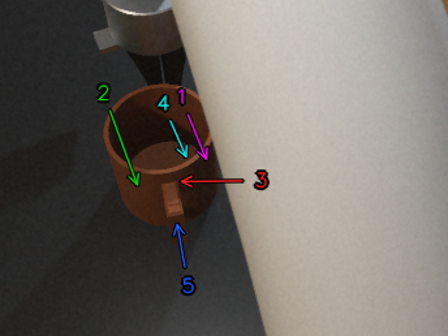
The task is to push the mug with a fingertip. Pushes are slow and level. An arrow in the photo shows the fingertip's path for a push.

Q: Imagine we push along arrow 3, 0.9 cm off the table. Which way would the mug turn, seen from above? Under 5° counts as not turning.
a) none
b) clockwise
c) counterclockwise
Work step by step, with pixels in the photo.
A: The push goes from (242, 180) to (181, 181).
In the photo, it goes mostly left.
The center of mass is at (166, 166). Projected to the push's height, it's at (169, 181).
The push's line passes through the center of mass.
Pushing left, through the center of mass, slides it with almost no turn.
Answer: a
